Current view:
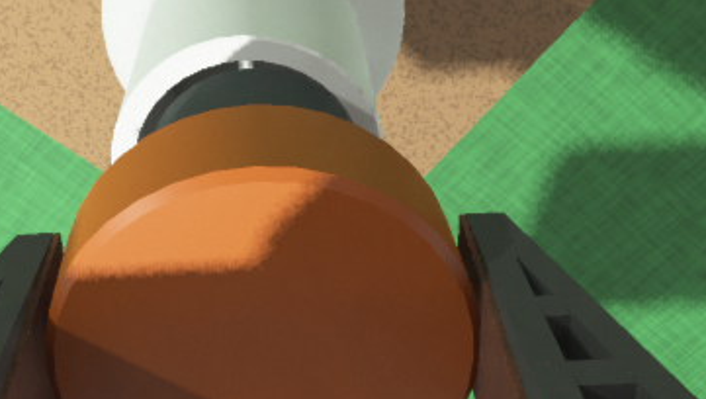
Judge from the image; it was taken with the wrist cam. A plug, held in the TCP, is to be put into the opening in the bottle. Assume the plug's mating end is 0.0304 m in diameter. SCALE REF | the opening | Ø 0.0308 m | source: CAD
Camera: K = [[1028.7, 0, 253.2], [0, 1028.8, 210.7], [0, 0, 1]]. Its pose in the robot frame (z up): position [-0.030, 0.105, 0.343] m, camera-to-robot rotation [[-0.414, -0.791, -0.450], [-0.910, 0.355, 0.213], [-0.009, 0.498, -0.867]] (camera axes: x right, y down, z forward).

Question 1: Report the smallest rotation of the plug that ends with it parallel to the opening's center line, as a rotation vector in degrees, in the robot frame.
[-2, 0, 0]
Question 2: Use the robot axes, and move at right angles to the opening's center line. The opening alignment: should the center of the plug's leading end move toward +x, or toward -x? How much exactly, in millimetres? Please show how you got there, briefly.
Move to the right ≈ -0.7 mm, along [-0.43, -0.90, 0.00]
Move away from the viewer ≈ 0.8 mm, along [-0.90, 0.43, 0.00]
x: -0.7 × -0.43 + 0.8 × -0.9 = -0.4 mm
Final answer: -x, 0.4 mm
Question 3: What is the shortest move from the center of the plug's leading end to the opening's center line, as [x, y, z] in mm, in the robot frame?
[-0.4, 1.0, 0.0]
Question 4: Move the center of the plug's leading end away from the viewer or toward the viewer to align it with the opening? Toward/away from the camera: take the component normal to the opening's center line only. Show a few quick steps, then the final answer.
Leading end at (253, 167), opening at (248, 167)
Gap along the axis ≈ 1.6 mm
Pushed straight in, it lands at (253, 162)
Its miss has a component of 5.4 px toward the viewer
Scale that way ≈ 6.6 px/mm
Offset = 5.4 / 6.6 = 0.8 mm
Final answer: away
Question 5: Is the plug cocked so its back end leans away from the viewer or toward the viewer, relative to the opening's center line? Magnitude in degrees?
toward, 1 degree
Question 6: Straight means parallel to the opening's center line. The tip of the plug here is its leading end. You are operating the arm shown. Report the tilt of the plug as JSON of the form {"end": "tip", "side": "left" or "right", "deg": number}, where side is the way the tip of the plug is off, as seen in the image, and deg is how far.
{"end": "tip", "side": "left", "deg": 2}
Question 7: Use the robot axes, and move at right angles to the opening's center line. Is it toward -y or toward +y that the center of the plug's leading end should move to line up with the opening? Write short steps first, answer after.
Move to the right ≈ -0.7 mm, along [-0.43, -0.90, 0.00]
Move away from the viewer ≈ 0.8 mm, along [-0.90, 0.43, 0.00]
y: -0.7 × -0.9 + 0.8 × 0.43 = 1.0 mm
Final answer: +y
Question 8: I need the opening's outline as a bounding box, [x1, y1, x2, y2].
[134, 60, 362, 263]
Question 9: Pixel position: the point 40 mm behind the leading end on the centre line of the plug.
(263, 349)
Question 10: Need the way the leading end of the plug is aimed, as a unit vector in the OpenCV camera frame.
[-0.02, -0.49, 0.87]
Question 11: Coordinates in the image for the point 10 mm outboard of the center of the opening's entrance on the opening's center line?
(247, 203)
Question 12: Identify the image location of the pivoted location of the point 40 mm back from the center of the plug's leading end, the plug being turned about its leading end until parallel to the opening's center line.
(250, 353)
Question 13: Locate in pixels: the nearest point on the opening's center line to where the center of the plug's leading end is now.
(248, 172)
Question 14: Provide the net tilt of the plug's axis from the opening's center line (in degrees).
2 degrees
